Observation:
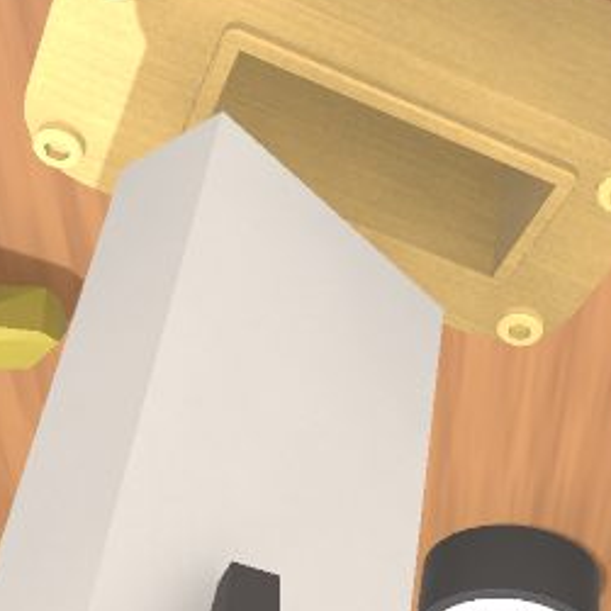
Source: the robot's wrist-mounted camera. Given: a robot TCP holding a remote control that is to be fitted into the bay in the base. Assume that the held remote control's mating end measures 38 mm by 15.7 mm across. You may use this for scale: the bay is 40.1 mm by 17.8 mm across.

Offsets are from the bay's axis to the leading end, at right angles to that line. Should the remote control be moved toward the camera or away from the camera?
toward the camera
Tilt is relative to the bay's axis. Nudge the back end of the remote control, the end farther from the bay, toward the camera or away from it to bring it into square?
Toward the camera
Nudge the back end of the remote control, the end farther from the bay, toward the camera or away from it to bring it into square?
Toward the camera
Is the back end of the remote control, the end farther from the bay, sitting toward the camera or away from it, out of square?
Away from it
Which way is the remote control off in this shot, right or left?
It's off to the left.
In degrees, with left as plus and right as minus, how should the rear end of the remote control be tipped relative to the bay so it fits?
+1.6°
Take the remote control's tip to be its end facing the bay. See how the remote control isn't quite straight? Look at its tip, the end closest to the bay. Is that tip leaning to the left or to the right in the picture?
Left
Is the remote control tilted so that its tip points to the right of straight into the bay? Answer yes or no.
no
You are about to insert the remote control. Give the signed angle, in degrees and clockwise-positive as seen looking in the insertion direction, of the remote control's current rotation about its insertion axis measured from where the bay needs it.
+28.1°
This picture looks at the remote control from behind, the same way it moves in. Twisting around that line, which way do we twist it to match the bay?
Counterclockwise.
